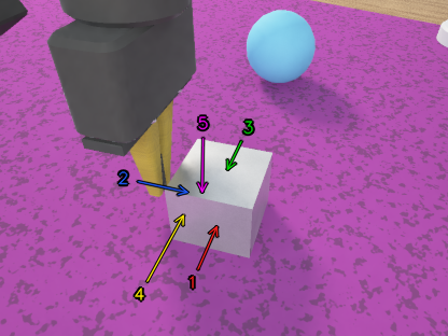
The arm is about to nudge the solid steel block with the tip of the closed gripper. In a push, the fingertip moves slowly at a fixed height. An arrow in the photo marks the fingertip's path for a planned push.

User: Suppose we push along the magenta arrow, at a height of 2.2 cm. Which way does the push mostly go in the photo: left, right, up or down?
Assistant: down

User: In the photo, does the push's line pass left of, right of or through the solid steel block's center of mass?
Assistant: Left of it

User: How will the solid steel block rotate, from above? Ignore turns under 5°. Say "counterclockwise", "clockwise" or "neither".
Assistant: counterclockwise
